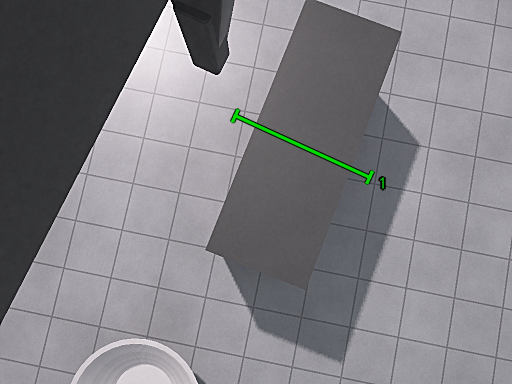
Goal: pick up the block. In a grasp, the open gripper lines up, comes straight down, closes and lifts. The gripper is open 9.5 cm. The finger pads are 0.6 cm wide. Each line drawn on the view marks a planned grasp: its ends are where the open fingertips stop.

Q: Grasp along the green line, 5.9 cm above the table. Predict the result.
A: It's held firmly, and lifts cleanly.
